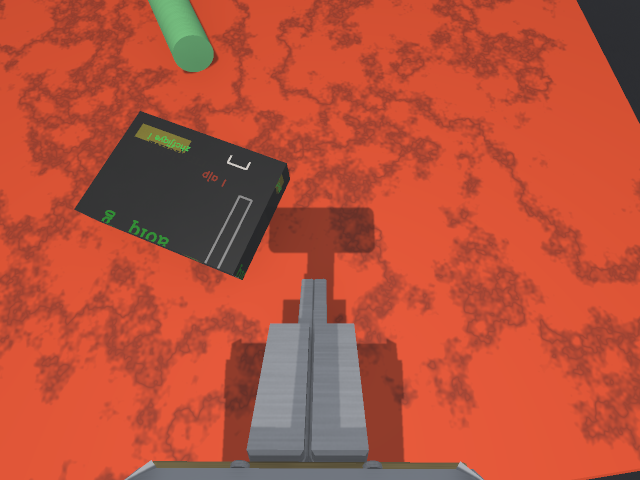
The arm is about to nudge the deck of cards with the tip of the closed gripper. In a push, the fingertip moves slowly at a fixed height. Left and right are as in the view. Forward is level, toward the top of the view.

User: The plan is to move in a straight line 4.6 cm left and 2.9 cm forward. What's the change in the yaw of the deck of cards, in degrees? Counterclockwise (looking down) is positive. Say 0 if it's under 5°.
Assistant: 0
